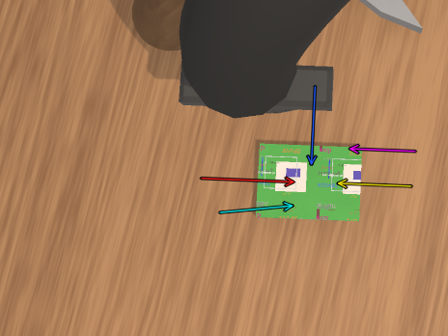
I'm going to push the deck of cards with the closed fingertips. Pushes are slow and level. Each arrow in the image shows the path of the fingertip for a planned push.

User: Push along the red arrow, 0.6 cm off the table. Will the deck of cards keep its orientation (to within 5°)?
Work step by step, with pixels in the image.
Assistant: The push goes from (201, 178) to (293, 181).
In the image, it goes mostly right.
The center of mass is at (309, 182).
The push's line passes through the center of mass.
Pushing right, through the center of mass, slides it with almost no turn.
Answer: Yes
